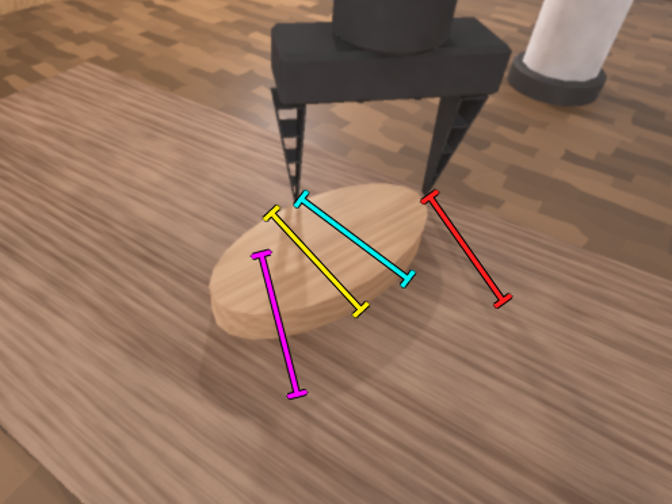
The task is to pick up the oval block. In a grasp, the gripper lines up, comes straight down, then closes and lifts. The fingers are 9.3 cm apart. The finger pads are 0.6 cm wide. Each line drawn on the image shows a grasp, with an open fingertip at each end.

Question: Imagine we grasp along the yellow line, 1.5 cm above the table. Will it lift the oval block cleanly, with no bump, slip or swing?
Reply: Yes
